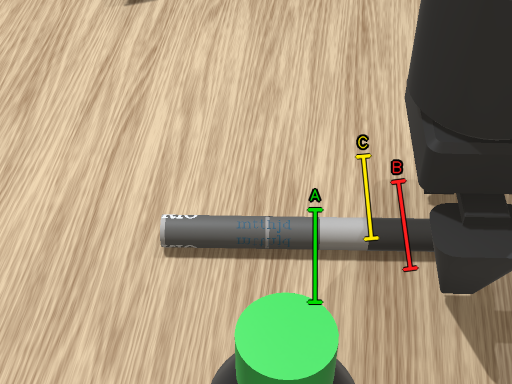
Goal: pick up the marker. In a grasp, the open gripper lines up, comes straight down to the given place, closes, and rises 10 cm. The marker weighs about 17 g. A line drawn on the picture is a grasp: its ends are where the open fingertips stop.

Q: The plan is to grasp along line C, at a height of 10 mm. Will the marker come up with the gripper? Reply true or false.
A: false
